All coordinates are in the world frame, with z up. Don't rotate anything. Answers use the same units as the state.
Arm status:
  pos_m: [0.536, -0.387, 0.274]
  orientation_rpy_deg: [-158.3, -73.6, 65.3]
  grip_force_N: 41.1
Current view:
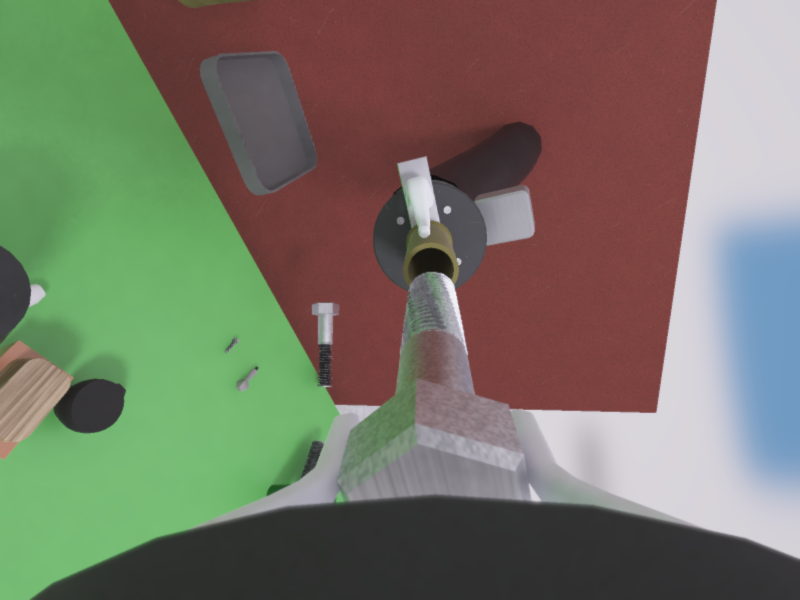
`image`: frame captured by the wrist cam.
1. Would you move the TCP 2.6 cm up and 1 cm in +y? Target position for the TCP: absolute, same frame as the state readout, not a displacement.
[0.536, -0.377, 0.300]
